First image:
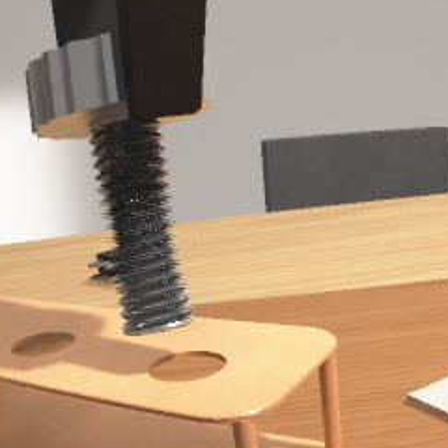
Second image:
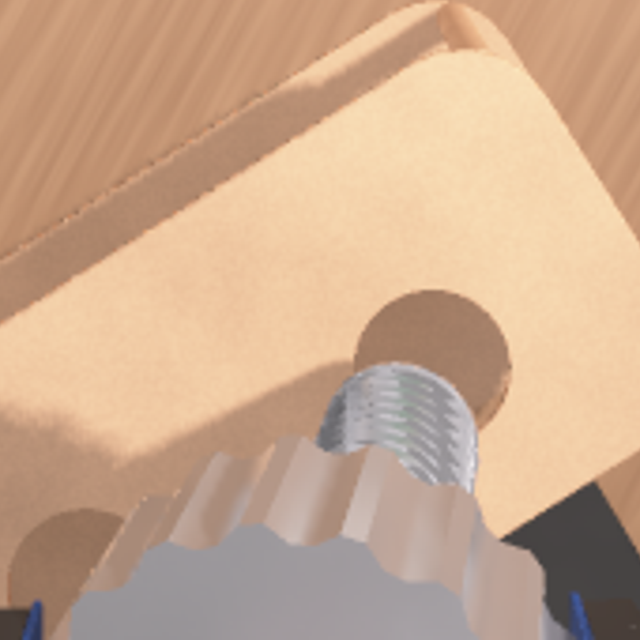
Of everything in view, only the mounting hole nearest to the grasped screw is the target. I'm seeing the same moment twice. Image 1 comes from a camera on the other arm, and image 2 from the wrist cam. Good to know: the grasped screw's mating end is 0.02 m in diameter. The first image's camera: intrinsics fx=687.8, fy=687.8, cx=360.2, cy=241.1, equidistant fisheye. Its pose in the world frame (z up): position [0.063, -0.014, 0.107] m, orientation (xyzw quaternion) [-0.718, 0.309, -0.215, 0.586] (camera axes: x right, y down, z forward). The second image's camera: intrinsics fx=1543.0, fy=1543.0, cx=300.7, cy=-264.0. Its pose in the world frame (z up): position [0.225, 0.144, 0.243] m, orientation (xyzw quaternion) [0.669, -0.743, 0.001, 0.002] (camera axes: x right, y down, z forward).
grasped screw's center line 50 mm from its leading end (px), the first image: (125, 136)
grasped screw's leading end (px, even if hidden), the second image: (402, 437)

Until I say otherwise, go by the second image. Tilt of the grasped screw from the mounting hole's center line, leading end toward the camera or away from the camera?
away

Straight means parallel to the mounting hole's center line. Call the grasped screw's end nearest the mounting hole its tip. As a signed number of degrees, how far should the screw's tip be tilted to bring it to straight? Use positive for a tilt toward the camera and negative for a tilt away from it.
+2°

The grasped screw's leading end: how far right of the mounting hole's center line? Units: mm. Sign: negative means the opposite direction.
-5

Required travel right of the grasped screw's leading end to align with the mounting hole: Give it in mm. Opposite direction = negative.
5
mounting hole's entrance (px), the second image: (432, 368)
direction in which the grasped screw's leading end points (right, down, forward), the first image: [0.17, 0.98, 0.06]

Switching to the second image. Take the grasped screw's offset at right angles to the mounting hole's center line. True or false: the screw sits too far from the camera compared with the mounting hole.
True
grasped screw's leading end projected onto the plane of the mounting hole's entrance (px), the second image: (396, 401)
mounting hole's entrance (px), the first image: (187, 365)
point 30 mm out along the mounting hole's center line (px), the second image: (455, 478)
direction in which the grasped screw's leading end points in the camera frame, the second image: [0.19, 0.01, 0.98]
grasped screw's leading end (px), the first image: (159, 327)
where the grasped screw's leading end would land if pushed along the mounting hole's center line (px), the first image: (165, 364)
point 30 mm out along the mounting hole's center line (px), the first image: (172, 253)

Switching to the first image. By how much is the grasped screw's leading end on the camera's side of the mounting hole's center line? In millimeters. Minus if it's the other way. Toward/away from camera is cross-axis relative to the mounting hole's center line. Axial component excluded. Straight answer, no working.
-3
